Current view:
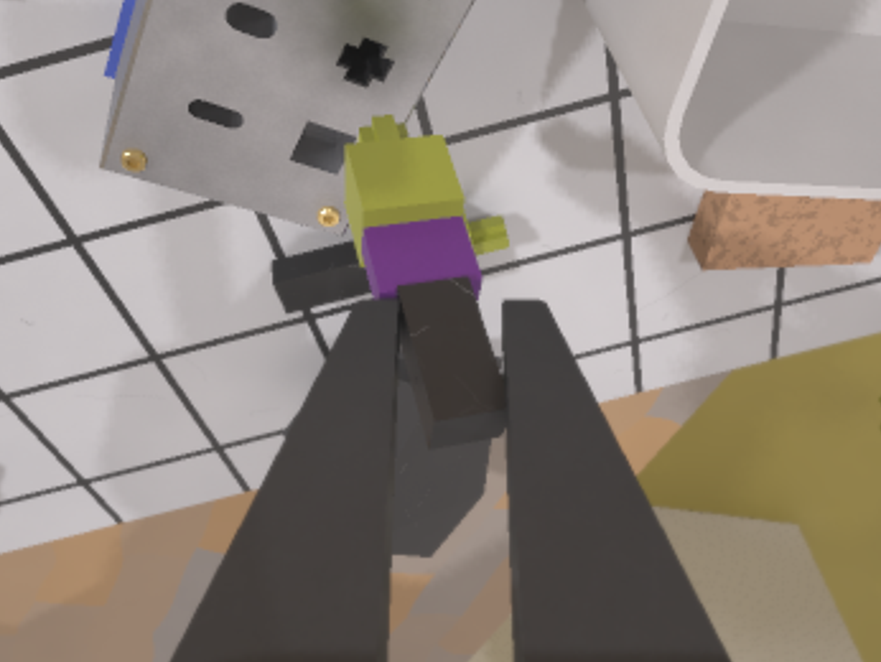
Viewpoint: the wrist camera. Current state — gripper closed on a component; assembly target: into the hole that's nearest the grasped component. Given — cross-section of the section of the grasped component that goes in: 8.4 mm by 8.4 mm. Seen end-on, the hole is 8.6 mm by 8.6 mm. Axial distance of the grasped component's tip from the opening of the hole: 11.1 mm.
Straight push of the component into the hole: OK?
Not yet. Tilt the component's back end 8° left and 8° toward the camera, pivoting on its tip. Turn it 22° clockwise, as seen from its back end. Shift the component 1.4 mm left and 6.9 mm toward the camera. Then guide it straight in.
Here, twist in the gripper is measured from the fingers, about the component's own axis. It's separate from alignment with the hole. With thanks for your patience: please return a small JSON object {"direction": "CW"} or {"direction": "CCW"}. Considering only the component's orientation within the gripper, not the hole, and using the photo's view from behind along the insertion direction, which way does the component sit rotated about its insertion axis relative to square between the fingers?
{"direction": "CW"}
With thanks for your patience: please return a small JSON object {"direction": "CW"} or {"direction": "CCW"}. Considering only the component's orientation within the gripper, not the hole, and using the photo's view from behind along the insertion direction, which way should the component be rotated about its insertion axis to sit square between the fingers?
{"direction": "CCW"}
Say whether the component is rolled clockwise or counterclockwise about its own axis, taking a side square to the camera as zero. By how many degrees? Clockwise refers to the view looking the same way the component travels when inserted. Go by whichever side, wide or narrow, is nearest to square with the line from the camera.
clockwise, 15°
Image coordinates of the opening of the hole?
[365, 63]
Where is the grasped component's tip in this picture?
[381, 132]
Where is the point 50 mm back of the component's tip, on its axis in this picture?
[451, 367]
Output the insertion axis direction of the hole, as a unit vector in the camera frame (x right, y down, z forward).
[-0.12, -0.77, 0.62]
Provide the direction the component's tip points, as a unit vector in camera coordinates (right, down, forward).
[-0.25, -0.83, 0.50]
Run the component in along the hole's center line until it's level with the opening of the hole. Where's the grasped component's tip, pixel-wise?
[376, 94]
